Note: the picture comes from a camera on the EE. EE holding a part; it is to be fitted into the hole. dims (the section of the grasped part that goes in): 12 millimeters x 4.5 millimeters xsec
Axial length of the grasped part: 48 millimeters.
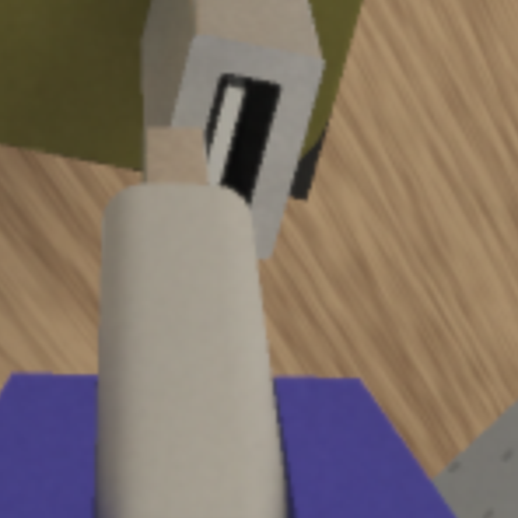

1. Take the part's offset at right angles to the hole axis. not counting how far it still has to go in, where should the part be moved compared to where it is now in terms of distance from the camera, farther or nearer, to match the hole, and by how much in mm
farther, 1.0 mm
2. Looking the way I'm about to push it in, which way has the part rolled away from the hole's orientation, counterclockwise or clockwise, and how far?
Counterclockwise, 11°.
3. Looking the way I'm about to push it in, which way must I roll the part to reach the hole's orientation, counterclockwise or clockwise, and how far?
Clockwise, 11°.
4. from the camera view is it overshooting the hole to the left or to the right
to the left
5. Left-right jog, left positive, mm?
-5.0 mm
